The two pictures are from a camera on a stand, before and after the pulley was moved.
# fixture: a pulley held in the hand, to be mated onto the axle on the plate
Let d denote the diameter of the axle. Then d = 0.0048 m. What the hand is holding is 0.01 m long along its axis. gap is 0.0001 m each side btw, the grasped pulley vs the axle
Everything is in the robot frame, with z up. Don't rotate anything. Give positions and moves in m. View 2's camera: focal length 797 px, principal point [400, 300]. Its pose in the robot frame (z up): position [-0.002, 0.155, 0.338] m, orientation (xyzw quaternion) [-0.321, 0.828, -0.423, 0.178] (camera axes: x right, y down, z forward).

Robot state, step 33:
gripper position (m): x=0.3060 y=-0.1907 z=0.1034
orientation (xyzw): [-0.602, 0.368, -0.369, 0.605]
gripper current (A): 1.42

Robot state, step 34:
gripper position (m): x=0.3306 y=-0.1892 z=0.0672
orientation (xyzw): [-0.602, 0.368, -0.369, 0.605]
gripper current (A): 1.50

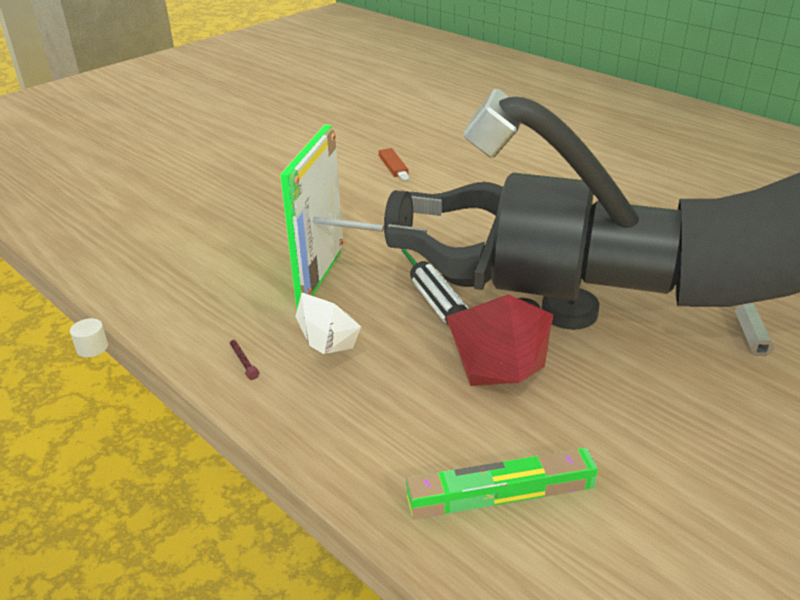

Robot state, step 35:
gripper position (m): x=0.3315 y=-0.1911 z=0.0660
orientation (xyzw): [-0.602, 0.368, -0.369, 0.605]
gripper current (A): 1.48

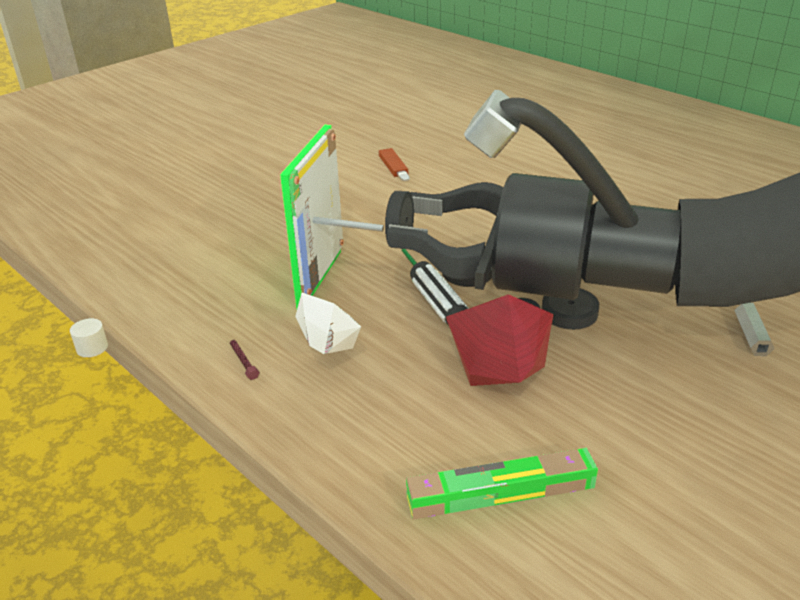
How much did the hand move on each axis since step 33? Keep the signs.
x=0.0255 y=-0.0004 z=-0.0374
